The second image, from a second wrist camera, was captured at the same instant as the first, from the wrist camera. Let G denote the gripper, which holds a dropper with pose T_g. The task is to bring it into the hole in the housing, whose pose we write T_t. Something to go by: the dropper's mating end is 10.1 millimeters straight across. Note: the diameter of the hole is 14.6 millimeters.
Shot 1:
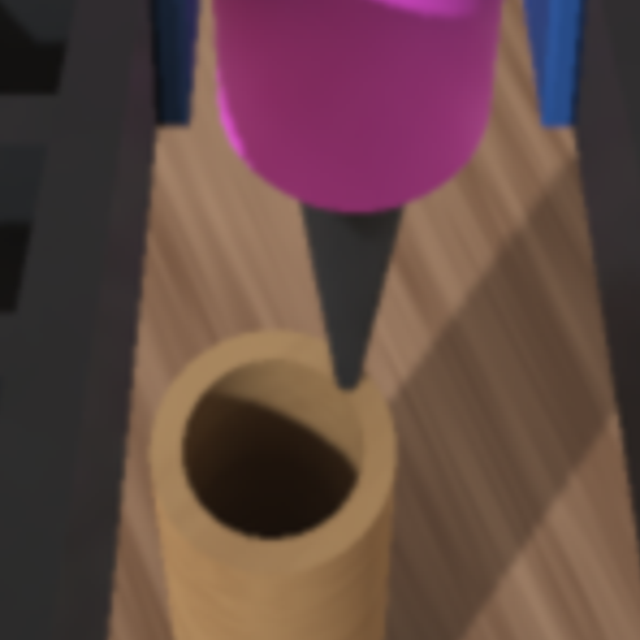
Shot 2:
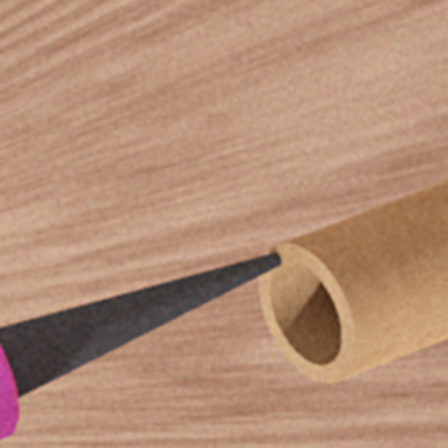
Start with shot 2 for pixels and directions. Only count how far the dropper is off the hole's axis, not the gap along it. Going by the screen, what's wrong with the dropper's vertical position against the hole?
It's high

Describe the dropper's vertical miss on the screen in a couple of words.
Too far up

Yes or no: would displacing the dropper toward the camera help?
Yes

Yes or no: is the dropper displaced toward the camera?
No

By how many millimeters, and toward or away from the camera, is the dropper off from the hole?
0.7 mm away from the camera.
